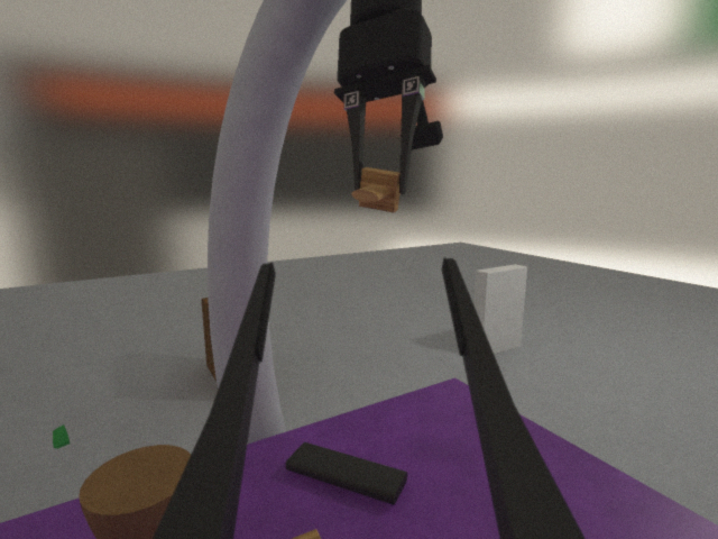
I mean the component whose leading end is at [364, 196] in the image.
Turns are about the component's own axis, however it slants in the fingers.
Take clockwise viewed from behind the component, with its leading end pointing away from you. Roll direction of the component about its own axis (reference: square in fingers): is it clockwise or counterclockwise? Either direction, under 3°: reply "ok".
counterclockwise
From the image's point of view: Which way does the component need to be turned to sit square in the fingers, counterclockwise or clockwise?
counterclockwise
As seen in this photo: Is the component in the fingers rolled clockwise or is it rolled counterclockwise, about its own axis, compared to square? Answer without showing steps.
clockwise
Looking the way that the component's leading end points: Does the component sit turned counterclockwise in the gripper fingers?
yes
